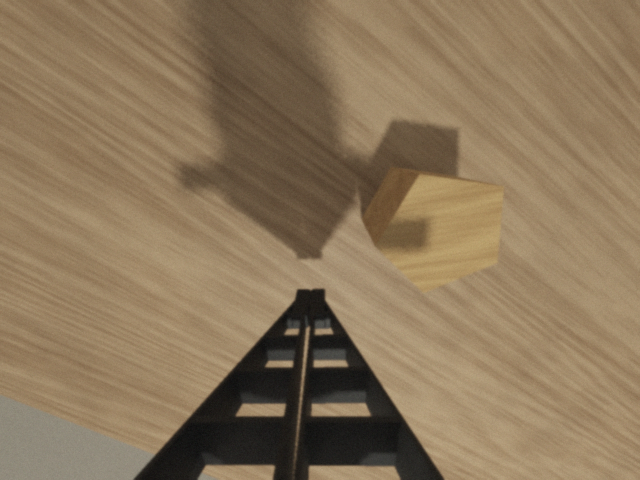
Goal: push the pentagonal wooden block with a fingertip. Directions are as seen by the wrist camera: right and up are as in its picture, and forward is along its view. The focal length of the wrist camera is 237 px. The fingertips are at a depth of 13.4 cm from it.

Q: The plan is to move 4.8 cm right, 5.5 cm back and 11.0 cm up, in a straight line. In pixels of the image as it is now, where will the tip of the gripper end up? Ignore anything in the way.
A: (448, 1)

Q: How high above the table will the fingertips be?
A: 3.9 cm

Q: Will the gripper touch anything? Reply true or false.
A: false
